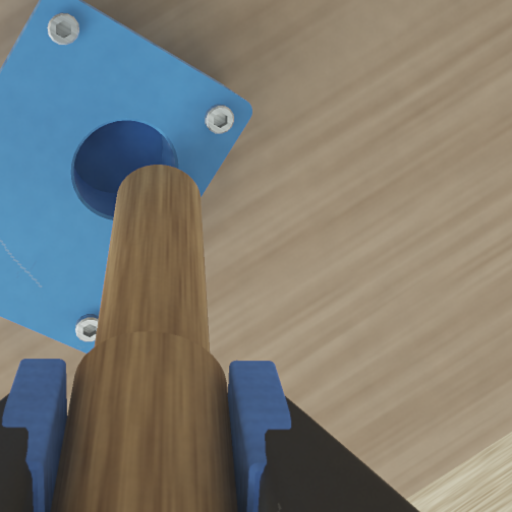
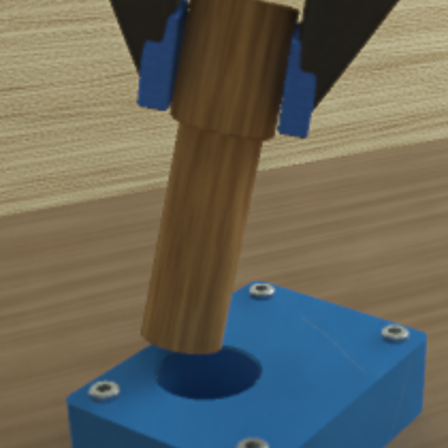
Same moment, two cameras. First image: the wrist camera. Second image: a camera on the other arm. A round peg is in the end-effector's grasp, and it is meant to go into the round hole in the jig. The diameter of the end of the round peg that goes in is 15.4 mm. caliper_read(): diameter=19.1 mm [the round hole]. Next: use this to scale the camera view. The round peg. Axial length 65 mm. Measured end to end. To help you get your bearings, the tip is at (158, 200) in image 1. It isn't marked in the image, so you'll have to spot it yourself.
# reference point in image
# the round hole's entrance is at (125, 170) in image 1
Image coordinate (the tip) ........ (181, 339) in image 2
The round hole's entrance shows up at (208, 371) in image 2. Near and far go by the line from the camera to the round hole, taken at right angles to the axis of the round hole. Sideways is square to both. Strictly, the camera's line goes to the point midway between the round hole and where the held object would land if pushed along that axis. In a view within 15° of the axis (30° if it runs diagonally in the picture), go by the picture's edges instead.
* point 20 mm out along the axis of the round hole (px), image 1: (141, 210)
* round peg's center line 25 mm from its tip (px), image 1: (154, 295)
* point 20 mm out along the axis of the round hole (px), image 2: (204, 276)
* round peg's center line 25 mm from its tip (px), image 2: (205, 213)
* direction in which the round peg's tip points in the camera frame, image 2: [-0.23, 0.94, 0.25]
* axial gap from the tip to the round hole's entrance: 4 mm
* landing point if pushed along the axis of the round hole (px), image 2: (182, 357)
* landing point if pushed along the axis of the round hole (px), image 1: (155, 193)
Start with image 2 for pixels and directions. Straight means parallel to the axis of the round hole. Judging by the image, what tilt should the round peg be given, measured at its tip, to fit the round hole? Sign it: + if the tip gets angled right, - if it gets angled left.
13°
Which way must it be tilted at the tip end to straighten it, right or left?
right
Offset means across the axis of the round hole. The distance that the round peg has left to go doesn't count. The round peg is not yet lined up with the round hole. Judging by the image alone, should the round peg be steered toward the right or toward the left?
Toward the right
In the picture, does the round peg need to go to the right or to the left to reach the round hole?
It needs to go to the right.
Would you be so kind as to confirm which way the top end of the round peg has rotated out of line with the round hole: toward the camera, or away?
Away
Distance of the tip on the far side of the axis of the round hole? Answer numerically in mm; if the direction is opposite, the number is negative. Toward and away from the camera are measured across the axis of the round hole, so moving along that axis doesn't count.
6
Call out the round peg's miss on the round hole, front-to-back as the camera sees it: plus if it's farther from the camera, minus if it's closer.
+6 mm
